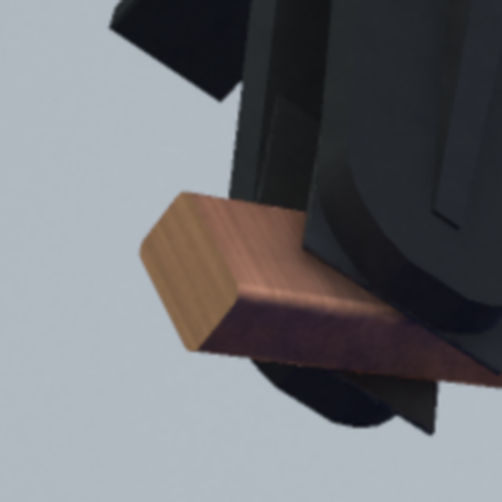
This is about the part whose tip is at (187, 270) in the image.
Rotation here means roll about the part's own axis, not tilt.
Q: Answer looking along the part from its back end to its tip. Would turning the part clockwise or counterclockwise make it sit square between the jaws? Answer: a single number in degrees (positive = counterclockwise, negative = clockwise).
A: 7
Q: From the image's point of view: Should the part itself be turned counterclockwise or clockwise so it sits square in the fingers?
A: Clockwise
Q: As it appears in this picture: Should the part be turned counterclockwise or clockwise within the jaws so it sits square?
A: Clockwise
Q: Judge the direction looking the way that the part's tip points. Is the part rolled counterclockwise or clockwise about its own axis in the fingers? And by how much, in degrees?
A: 7° clockwise
